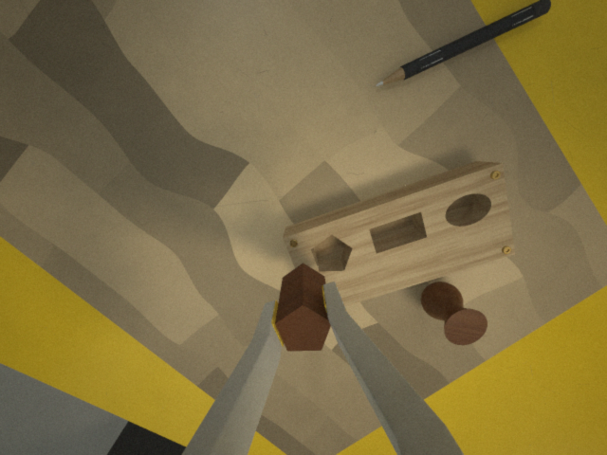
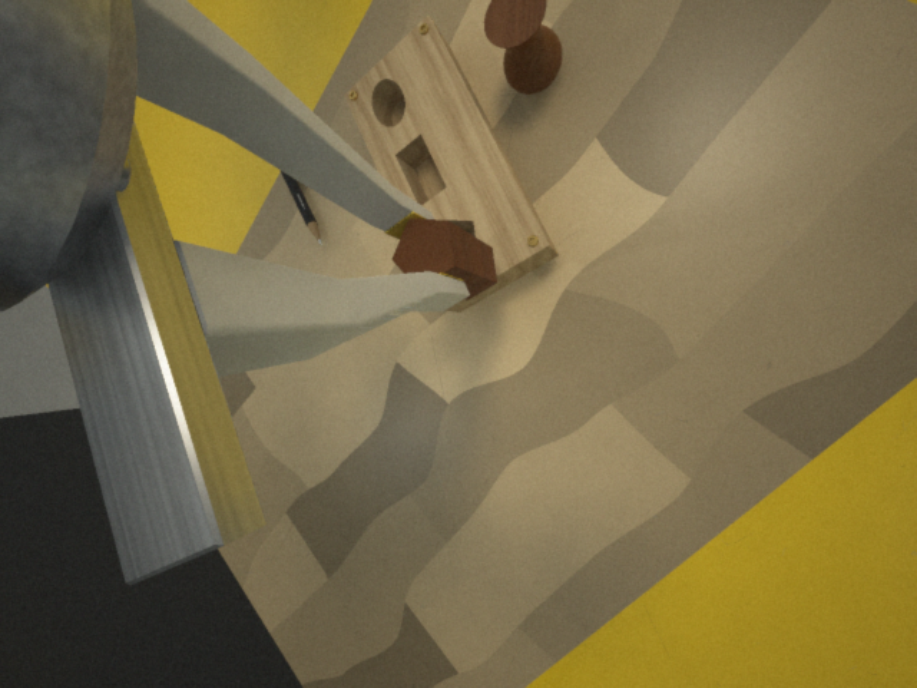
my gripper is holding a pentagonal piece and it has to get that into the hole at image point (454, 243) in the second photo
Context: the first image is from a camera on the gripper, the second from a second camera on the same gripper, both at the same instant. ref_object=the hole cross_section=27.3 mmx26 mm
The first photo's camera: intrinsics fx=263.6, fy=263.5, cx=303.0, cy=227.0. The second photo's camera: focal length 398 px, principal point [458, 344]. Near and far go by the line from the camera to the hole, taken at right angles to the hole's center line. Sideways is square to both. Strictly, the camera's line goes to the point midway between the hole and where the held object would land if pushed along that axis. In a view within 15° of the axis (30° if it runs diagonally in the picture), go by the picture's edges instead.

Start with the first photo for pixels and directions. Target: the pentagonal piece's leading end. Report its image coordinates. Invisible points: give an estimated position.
[303, 282]
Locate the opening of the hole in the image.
[331, 255]
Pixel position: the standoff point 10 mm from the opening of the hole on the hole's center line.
[333, 261]
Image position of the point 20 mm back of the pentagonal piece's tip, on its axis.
[303, 300]
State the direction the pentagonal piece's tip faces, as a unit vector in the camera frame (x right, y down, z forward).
[0.00, -0.29, 0.96]
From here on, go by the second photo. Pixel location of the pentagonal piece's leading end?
[472, 270]
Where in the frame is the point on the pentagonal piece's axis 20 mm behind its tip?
[453, 263]
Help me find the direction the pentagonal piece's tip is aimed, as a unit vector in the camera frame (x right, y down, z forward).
[0.42, -0.01, 0.91]
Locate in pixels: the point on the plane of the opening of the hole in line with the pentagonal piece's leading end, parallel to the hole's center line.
[482, 274]
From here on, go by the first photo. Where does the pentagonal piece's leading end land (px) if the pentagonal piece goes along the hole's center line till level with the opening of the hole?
[303, 273]
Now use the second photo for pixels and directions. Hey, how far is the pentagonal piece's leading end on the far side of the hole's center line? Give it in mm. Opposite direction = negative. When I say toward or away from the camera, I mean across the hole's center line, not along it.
-21
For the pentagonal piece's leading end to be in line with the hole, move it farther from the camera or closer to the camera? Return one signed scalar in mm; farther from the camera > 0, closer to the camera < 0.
21
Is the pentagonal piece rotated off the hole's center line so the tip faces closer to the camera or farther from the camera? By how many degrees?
0°
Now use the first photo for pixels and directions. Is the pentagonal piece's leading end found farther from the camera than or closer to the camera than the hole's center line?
Farther
